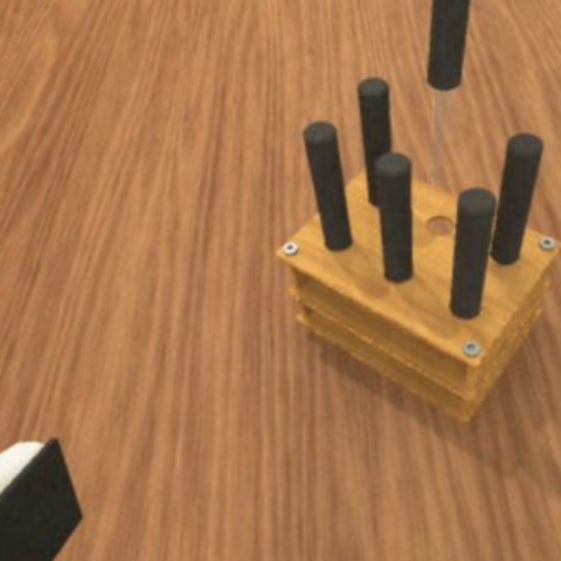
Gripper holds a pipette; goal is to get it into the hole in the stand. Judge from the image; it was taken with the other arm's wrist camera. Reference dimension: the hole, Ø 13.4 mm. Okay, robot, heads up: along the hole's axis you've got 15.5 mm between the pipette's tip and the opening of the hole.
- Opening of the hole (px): [439, 225]
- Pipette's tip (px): [433, 195]
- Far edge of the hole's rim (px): [440, 215]
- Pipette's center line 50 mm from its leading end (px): [442, 90]
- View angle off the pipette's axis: 52°
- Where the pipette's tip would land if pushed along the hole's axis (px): [432, 220]
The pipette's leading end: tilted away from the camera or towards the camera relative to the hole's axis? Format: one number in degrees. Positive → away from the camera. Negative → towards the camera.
-5
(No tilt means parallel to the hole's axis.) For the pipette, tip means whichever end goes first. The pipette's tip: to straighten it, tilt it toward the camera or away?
Away, by 5°.
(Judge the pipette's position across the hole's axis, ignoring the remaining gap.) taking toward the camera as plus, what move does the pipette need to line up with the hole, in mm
+3.6 mm
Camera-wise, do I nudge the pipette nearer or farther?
nearer
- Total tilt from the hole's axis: 6°
